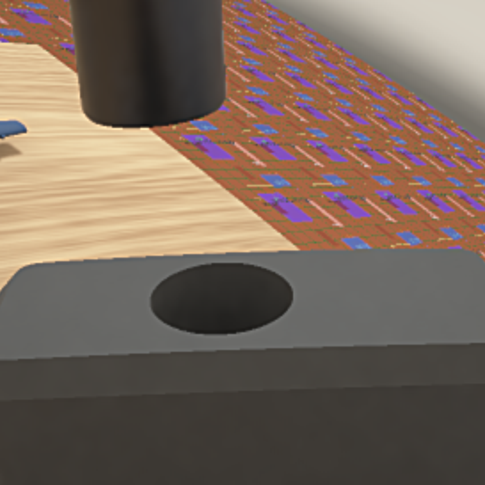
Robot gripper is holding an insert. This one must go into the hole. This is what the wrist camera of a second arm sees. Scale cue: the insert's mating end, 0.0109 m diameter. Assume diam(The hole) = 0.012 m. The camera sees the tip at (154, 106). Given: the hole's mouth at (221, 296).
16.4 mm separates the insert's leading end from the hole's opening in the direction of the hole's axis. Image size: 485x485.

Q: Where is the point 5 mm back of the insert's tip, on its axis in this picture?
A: (149, 42)

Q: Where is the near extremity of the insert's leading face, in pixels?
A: (153, 127)

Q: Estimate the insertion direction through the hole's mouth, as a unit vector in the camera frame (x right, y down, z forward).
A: [0.02, 0.78, 0.63]

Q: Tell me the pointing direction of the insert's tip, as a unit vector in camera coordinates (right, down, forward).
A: [0.03, 0.77, 0.63]

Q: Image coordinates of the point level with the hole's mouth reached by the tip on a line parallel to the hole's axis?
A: (170, 292)

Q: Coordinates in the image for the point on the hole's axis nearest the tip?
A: (211, 106)

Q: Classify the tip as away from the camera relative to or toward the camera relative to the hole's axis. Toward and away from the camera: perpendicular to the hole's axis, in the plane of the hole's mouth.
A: Away

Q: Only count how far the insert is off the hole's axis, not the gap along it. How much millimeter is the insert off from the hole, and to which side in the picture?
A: 4.2 mm to the left
